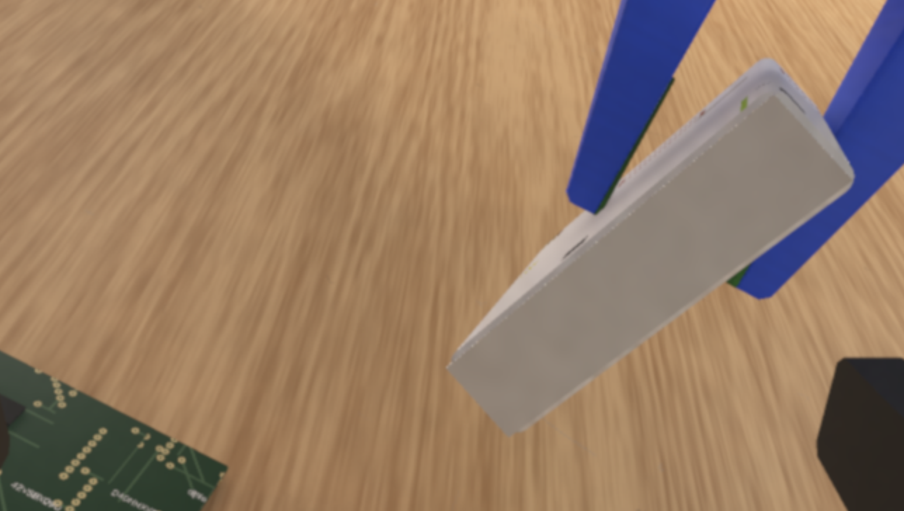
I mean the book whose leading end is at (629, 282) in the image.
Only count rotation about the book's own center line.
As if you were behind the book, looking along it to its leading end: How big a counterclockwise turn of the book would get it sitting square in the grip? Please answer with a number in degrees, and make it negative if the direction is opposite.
-19
